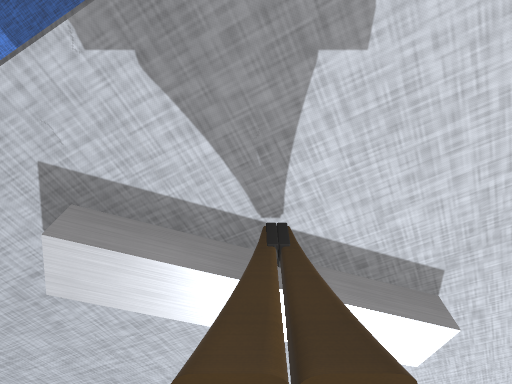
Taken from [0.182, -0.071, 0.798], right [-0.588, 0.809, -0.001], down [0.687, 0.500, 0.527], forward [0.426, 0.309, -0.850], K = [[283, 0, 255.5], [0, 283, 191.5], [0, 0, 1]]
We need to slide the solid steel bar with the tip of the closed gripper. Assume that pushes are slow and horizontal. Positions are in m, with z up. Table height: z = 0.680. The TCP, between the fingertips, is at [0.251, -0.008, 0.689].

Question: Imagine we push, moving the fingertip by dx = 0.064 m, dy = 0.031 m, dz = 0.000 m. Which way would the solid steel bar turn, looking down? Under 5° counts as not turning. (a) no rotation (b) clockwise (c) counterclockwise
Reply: c
